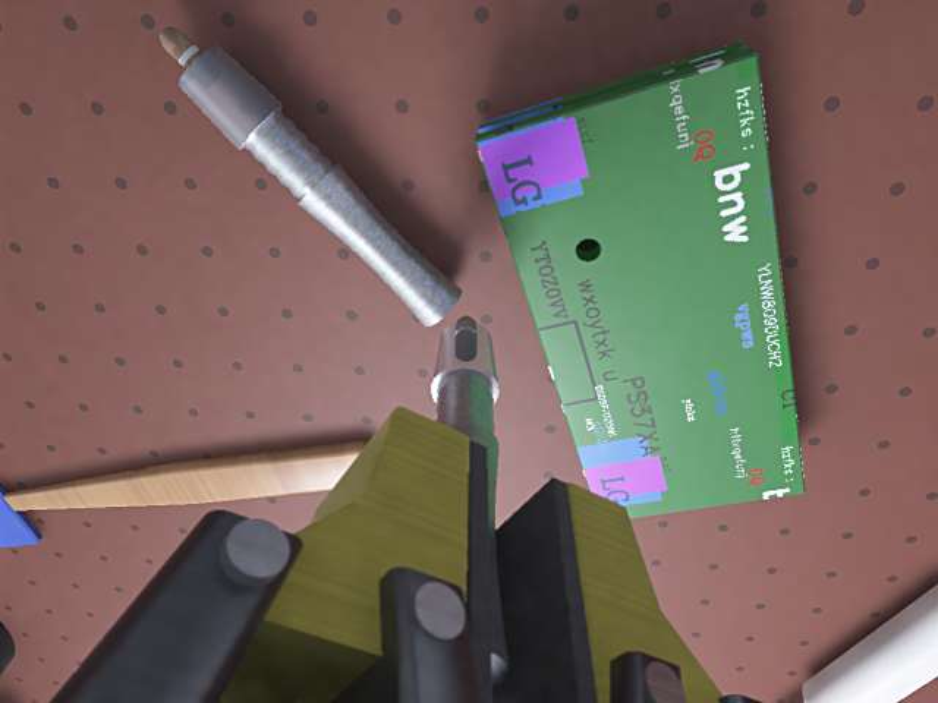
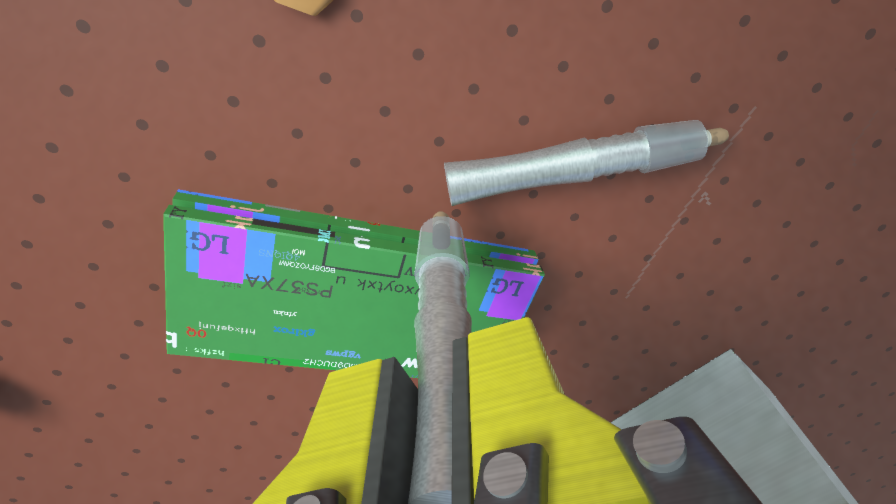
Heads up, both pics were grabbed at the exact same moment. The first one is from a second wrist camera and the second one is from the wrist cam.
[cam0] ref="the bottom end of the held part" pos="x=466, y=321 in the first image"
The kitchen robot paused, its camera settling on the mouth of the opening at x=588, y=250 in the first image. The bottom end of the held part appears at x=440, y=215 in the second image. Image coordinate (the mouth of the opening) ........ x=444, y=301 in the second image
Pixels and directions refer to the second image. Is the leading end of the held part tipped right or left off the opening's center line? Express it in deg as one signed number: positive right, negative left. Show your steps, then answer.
Leading end at x=440, y=215
50 mm back along its center line: x=445, y=410
If it were straight, that would be at x=478, y=397
The difference has a component of 35.0 px left
At about 6.85 px/mm, that's 35.0 / 6.85 = 5.1 mm
Its tail end leans asin(5.1 / 50) = 6° that way, so its leading end points right
Answer: 6
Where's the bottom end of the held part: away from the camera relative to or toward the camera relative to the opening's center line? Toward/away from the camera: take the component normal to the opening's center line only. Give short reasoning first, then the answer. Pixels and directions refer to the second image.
The second image: leading end at x=440, y=215, opening at x=444, y=301
The first image: leading end at x=466, y=321, opening at x=588, y=250
Let g be the gap along the axis, d the offset away from the second image's camera, and s the offset to the right in the second image
s ≈ 2.9 mm
In the second image it looks -18.7 mm out along the axis: 0.66 g + 0.75 d - 0.01 s = -18.7
In the first image it looks 9.7 mm out along the axis: 0.42 g - 0.47 d - 0.78 s = 9.7
Solving: g = 0.3 mm, d = -25.2 mm
Answer: toward
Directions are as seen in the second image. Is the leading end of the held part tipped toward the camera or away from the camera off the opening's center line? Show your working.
If it were straight, the held part would be seen about 32° from end-on
It's seen about 35° from end-on
Its tail end leans 35 - 32 = 3° away from the camera, so its leading end points toward the camera
Answer: toward
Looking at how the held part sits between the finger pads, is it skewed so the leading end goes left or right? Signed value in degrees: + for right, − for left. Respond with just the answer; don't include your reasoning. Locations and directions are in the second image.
-1
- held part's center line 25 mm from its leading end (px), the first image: x=464, y=413
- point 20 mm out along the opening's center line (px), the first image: x=595, y=309
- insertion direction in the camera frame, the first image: [0.11, -0.53, 0.84]
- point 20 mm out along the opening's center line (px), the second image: x=454, y=360
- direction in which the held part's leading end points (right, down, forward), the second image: [-0.02, -0.63, 0.78]
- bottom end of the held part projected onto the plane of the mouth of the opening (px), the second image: x=440, y=215
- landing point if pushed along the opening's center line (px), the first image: x=466, y=320
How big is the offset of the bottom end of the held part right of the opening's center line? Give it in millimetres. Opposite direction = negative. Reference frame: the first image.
-20.3
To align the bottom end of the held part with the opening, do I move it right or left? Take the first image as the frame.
right
